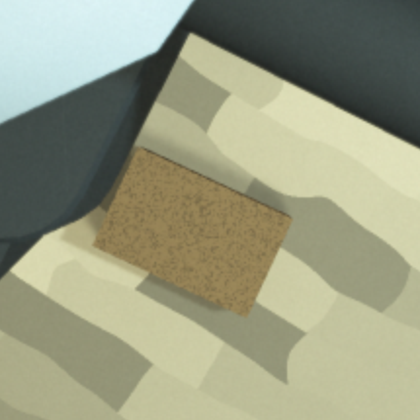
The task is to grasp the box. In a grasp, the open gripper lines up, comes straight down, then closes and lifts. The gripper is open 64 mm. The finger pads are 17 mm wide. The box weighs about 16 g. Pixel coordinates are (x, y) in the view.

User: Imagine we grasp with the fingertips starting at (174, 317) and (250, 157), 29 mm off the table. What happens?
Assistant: The fingers miss it, and close on air.
